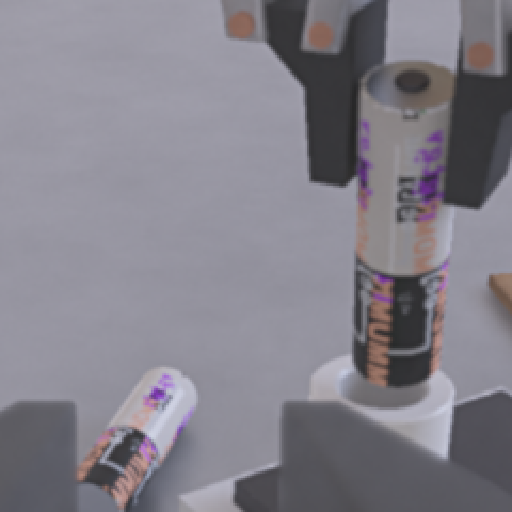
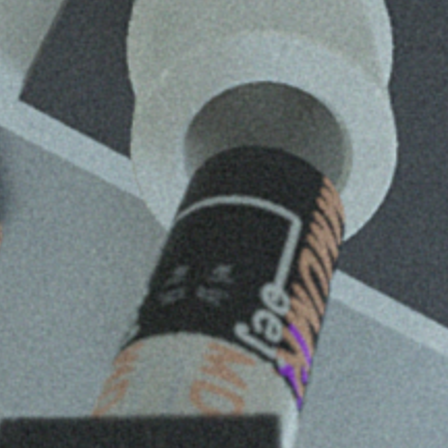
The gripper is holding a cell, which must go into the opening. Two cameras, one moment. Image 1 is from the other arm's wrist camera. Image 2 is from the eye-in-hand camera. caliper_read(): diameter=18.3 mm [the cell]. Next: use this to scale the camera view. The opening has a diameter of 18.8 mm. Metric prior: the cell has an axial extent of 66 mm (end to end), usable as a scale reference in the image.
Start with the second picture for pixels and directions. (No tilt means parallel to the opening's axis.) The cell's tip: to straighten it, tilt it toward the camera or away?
Away, by 2°.
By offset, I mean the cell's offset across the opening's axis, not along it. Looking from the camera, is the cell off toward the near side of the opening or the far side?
Far side
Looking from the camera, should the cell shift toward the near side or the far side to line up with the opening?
Near side
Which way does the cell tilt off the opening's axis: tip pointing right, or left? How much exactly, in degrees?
right, 13°
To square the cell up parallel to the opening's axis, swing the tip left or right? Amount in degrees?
left, 13°
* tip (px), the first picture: (395,359)
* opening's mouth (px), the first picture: (382,385)
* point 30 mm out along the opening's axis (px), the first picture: (392,255)
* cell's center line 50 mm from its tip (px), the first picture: (407,156)
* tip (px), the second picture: (265,214)
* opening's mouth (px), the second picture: (264,161)
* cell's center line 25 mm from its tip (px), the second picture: (212,373)
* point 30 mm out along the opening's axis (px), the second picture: (271,337)
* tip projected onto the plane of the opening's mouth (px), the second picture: (264,180)
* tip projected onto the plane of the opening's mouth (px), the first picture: (393,387)
